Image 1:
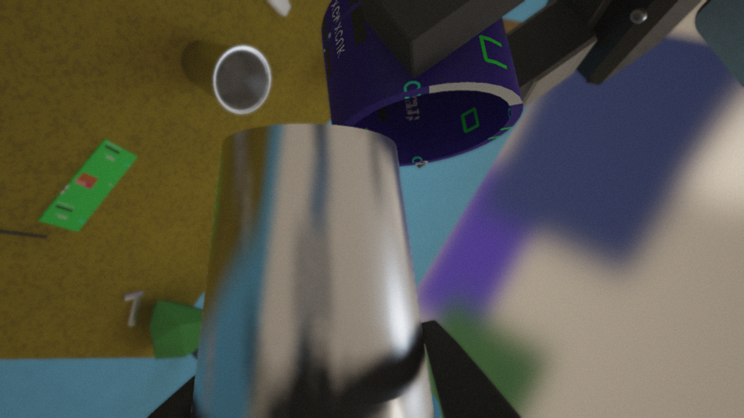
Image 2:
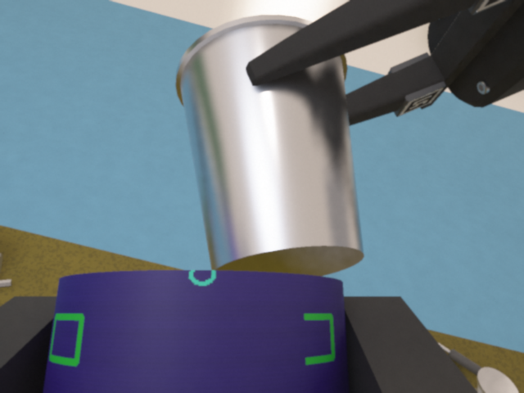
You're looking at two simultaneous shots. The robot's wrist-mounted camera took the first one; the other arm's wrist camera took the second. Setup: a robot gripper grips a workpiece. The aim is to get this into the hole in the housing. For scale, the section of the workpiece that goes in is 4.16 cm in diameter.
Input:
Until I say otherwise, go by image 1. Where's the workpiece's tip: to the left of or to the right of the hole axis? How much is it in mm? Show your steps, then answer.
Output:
Leading end at (312, 150), hole at (425, 135)
Gap along the axis ≈ 6.2 mm
Pushed straight in, it lands at (310, 127)
Its miss has a component of 111.9 px left
Scale that way ≈ 3.65 px/mm
Offset = 111.9 / 3.65 = 30.7 mm
Answer: Left, 30.7 mm
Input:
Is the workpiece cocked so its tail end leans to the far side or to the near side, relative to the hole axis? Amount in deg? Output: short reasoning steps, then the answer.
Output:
If it were straight, the workpiece would be seen about 68° from end-on
It's seen about 76° from end-on
Its tail end leans 76 - 68 = 8° to the far side, so its leading end points to the near side
Answer: Far side, 8°
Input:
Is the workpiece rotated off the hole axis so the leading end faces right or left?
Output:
Right
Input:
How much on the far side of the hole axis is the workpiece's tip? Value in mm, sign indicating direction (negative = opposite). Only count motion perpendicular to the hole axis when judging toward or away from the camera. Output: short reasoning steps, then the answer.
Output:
Image 1: leading end at (312, 150), hole at (425, 135)
Image 2: leading end at (288, 268), hole at (206, 283)
Let g be the gap along the axis, d the offset away from image 1's camera, and s the offset to the right in image 1
s ≈ -30.7 mm
In image 1 it looks -1.9 mm out along the axis: 0.93 g + 0.37 d + 0.06 s = -1.9
In image 2 it looks 22.1 mm across the axis (right is positive): -0.98 d - 0.22 s = 22.1
Solving: g = 6.2 mm, d = -15.7 mm
Answer: -15.7
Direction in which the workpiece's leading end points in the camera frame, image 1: [-0.03, -1.00, 0.07]
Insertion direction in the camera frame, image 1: [-0.13, -0.97, 0.20]
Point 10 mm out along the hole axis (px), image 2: (208, 235)
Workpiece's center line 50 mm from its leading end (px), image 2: (266, 116)
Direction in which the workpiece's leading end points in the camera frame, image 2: [0.11, 0.91, -0.40]
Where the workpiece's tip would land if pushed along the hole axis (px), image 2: (288, 291)
